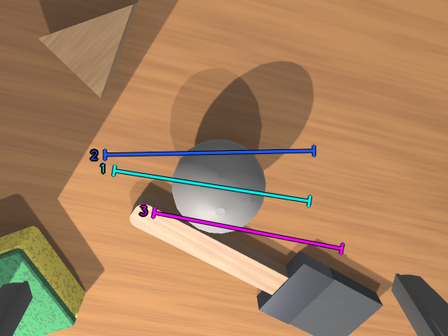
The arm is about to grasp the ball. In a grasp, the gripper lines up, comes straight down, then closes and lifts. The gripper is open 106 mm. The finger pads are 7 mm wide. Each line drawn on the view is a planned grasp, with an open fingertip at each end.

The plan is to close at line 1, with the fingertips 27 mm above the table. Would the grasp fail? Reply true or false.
false
